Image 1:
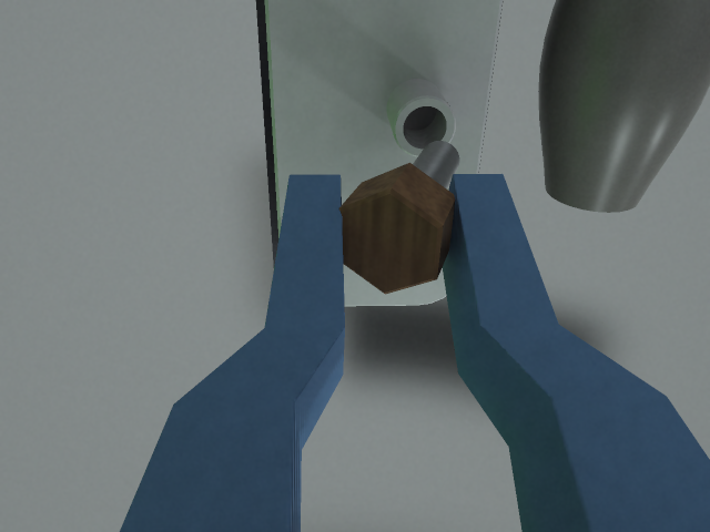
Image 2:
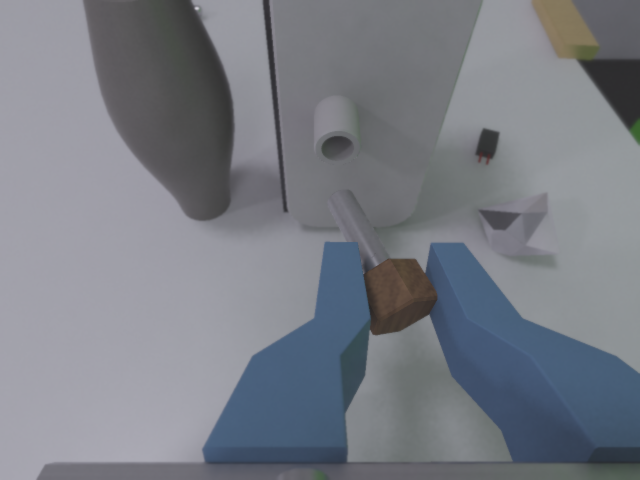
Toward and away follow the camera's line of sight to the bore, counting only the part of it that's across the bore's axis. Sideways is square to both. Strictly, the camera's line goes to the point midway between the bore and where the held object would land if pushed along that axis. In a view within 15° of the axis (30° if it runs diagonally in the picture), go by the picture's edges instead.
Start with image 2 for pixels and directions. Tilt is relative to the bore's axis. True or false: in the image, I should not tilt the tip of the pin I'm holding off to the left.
True
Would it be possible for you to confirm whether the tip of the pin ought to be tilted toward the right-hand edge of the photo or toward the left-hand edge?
It ought to be tilted toward the right-hand edge.
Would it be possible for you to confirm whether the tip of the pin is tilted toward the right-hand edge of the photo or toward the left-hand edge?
It is tilted toward the left-hand edge.
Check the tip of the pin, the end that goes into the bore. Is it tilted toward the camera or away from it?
Toward the camera
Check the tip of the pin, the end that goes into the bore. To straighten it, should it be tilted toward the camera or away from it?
Away from it
